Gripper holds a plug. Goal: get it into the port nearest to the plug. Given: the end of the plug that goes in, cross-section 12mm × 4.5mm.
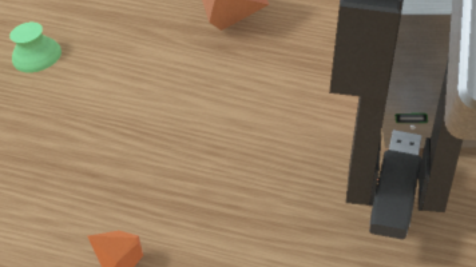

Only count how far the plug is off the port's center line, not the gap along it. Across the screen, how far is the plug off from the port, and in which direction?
1 mm to the left
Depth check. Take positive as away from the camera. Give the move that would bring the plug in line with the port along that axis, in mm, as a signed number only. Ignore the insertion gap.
-3
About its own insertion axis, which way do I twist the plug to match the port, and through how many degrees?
Counterclockwise, through 12 degrees.
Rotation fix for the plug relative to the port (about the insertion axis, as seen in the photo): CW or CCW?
CCW
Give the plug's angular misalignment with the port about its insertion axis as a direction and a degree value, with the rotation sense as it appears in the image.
clockwise 12 deg
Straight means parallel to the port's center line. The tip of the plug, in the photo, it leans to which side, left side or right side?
right
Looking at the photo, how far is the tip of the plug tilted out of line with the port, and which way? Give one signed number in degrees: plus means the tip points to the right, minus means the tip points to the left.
4°
